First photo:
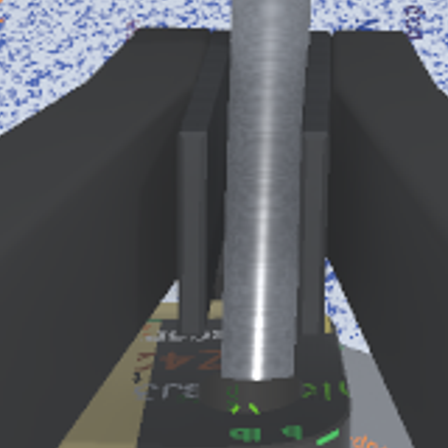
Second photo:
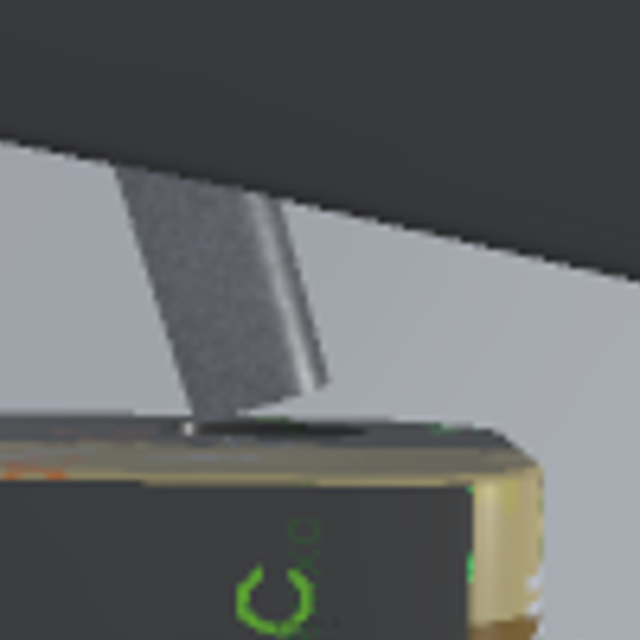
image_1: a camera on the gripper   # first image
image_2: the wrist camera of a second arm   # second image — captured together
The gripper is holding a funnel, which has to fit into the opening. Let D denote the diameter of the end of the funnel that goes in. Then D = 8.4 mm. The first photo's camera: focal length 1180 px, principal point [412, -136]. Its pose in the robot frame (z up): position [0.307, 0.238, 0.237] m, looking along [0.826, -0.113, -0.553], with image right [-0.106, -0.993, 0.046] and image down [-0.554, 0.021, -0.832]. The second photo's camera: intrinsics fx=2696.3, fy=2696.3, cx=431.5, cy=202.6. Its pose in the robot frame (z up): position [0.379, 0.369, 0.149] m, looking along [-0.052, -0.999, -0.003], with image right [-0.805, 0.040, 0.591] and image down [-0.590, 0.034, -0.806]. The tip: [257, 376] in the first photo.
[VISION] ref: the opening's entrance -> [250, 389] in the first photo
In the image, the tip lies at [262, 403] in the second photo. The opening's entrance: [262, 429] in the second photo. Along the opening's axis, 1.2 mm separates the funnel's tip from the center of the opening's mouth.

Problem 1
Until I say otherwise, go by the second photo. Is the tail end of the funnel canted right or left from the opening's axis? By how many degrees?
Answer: left, 17.9 degrees
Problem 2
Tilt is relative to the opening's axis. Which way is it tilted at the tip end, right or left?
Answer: right
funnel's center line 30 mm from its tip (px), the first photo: [269, 55]
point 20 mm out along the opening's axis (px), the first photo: [255, 173]
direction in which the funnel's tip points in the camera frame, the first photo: [0.00, 0.95, -0.33]
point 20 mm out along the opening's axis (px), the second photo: [273, 6]
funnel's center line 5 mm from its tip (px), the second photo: [232, 302]
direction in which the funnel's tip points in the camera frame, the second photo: [0.28, 0.96, -0.01]
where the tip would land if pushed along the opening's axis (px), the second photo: [262, 428]
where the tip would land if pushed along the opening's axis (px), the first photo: [256, 388]
